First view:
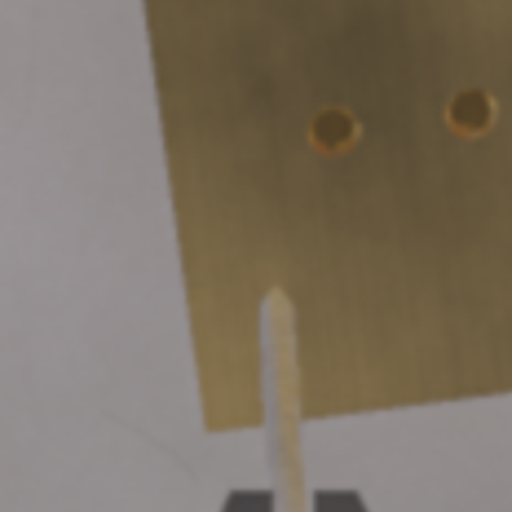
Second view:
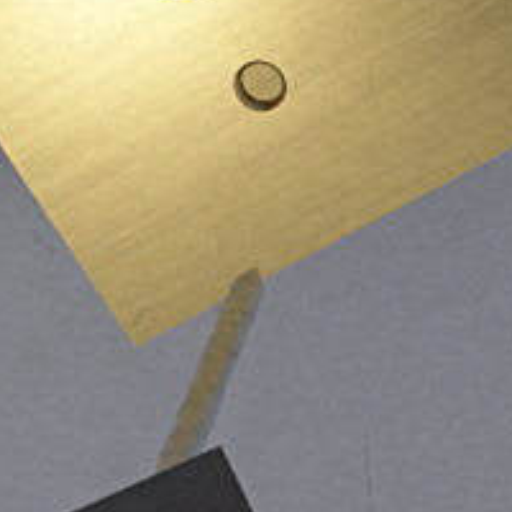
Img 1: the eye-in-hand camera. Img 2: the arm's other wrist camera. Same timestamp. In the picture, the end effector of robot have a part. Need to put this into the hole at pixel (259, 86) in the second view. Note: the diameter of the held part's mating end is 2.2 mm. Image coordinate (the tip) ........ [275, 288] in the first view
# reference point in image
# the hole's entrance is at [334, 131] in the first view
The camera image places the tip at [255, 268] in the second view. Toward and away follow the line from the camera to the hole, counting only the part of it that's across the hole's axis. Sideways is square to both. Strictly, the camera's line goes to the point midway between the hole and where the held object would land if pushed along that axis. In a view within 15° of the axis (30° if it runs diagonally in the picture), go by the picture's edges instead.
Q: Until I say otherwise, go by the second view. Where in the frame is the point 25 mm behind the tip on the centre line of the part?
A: [185, 442]
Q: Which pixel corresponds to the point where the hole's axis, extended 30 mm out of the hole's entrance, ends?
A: [177, 239]
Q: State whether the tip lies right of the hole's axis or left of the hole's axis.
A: right
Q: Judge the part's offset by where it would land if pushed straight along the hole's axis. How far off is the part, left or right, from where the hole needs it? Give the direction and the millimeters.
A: 5.6 mm right
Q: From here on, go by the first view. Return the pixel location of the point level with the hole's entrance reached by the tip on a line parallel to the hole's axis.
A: [264, 156]
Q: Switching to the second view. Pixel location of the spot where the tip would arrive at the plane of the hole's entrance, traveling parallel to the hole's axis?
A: [313, 140]
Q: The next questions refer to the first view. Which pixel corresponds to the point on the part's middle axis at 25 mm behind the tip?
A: [285, 478]
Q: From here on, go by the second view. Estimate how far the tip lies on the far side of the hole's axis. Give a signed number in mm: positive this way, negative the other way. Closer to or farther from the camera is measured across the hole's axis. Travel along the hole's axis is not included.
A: 2.0
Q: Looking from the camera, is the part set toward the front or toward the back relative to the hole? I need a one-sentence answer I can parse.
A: It is set toward the back.
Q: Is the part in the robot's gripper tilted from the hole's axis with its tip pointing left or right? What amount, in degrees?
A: left, 1°
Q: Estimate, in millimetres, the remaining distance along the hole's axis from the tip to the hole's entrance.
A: 24.5 mm
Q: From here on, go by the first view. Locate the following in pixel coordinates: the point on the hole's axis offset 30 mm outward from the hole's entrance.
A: [361, 294]
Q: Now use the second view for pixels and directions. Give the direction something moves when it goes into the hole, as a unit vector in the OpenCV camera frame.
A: [0.22, -0.29, 0.93]
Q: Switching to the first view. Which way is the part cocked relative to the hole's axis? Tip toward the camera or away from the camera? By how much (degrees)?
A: toward, 1°
